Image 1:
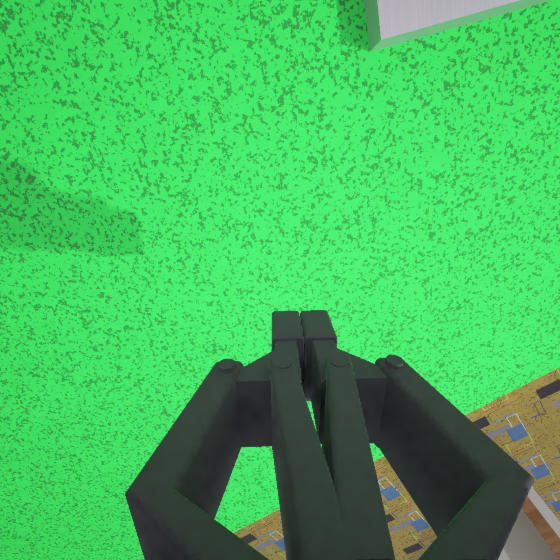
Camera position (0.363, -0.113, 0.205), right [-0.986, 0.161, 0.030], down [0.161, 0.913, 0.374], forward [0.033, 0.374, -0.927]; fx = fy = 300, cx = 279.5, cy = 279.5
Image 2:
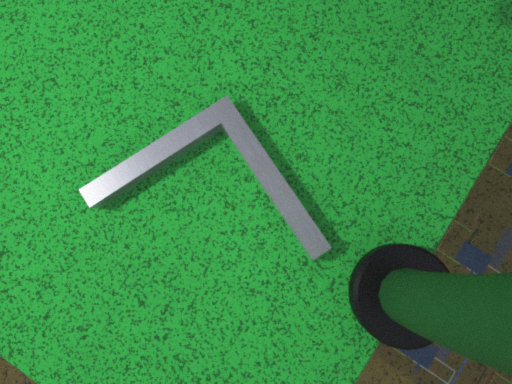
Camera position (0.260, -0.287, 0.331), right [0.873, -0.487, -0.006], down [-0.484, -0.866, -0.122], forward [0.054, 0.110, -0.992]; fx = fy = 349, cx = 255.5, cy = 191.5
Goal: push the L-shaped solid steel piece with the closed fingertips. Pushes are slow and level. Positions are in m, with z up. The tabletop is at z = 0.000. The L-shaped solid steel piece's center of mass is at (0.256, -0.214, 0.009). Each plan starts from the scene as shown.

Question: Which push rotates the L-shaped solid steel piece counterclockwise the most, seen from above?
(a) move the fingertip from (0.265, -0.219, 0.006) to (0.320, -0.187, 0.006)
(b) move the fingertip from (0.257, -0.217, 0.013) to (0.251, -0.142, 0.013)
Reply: (a)

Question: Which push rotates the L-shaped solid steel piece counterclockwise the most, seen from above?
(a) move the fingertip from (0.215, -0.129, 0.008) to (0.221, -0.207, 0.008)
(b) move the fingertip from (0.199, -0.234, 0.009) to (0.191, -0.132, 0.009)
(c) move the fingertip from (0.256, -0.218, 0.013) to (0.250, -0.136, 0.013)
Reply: (a)

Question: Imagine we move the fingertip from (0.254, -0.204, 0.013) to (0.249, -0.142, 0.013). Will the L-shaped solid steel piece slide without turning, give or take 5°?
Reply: Yes.
